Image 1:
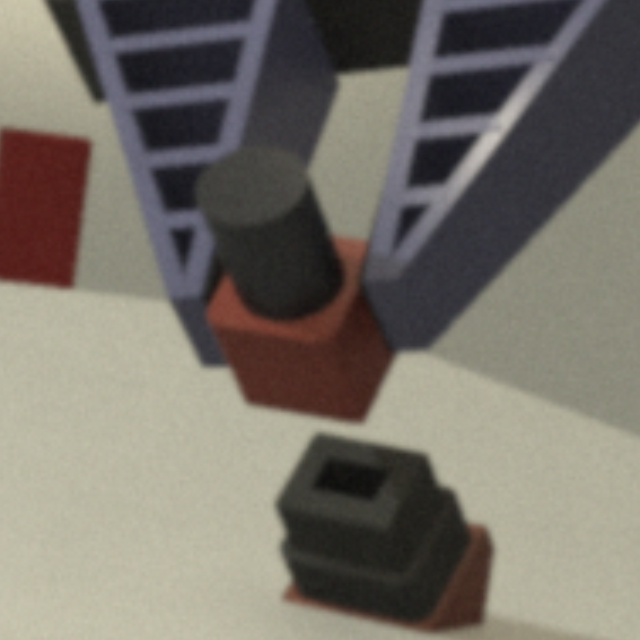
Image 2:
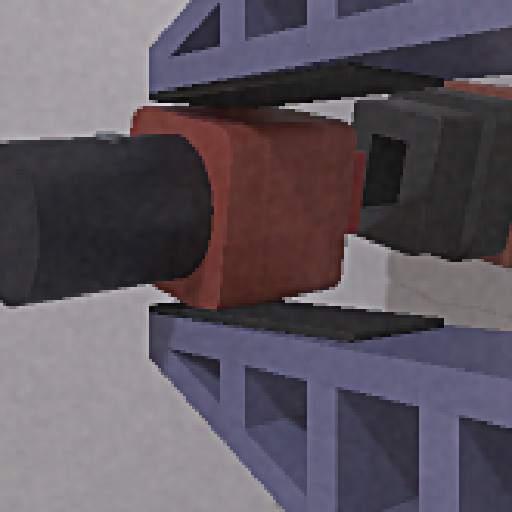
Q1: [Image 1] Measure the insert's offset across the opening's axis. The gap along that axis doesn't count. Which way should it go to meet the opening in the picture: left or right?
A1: Left
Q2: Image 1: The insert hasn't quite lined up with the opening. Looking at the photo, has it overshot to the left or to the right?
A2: It has overshot to the right.
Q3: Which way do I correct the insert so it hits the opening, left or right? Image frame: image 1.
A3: left
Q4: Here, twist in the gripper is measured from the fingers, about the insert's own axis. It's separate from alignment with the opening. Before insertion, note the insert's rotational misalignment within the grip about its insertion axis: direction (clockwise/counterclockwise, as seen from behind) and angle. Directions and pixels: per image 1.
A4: Clockwise, 13°
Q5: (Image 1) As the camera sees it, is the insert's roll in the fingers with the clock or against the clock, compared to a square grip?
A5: with the clock
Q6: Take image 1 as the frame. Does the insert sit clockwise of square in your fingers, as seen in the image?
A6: Yes
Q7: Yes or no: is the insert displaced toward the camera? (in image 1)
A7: No
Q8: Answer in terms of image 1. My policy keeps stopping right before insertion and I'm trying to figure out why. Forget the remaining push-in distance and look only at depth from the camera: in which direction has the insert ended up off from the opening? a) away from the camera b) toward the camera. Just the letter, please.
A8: a
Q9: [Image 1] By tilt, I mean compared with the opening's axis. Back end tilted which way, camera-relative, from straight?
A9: Toward the camera.
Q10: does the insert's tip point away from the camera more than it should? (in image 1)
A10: yes
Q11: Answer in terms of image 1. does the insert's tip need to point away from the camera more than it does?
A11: no
